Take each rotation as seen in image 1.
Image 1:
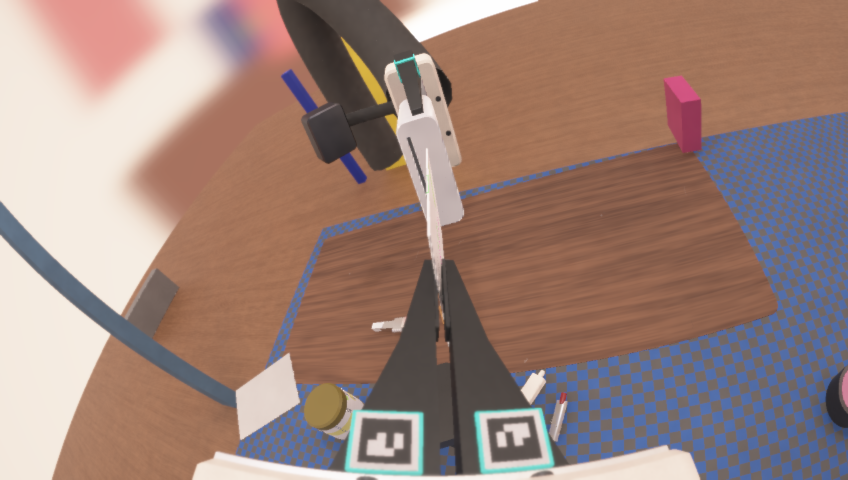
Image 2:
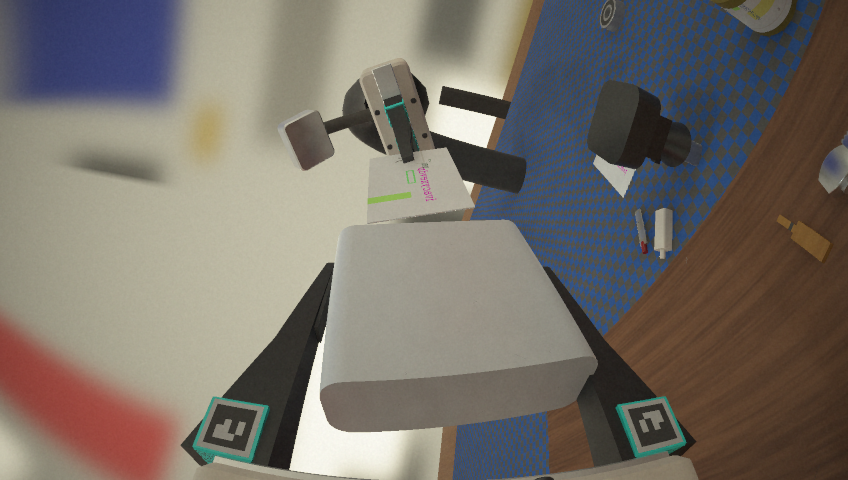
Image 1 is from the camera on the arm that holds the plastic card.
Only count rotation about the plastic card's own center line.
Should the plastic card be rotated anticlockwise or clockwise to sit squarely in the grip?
Clockwise
